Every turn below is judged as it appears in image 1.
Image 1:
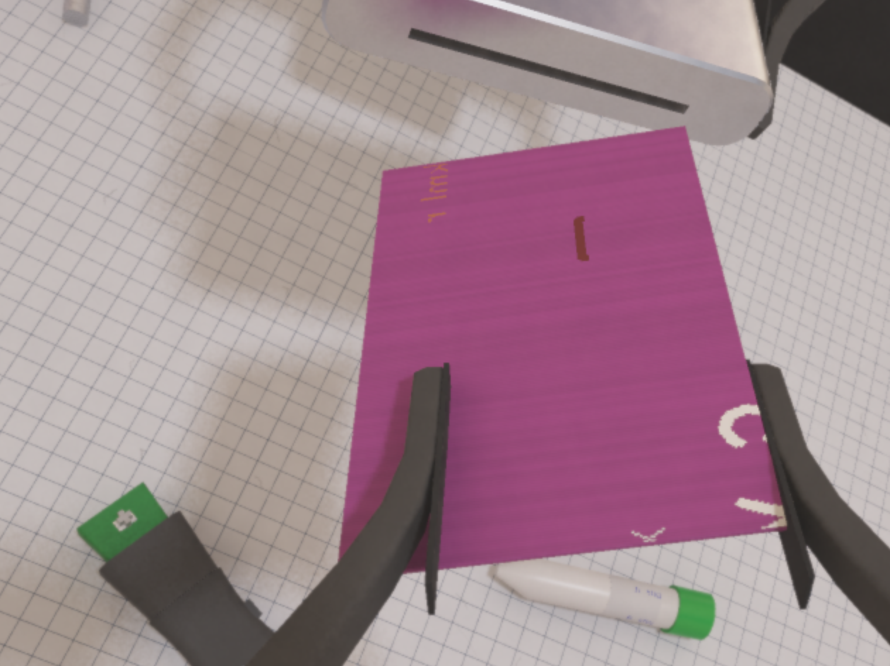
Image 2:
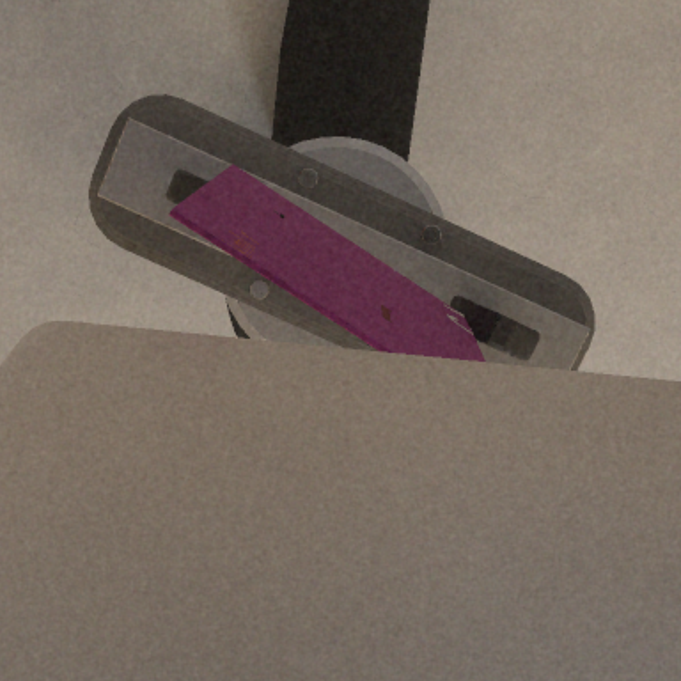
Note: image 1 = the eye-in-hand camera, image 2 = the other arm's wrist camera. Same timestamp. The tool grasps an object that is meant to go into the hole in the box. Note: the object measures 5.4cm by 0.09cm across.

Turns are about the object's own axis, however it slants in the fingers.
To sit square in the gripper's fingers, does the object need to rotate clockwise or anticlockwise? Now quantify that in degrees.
clockwise, 8°

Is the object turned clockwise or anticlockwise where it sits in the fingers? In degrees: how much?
anticlockwise, 8°

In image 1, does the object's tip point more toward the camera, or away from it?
away
